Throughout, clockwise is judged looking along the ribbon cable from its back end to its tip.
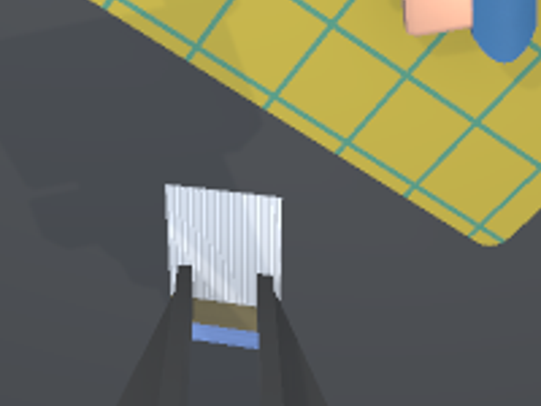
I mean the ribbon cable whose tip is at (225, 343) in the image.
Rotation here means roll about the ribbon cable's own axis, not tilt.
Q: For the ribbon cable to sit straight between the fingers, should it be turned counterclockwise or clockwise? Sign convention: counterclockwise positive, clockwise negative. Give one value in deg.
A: 15
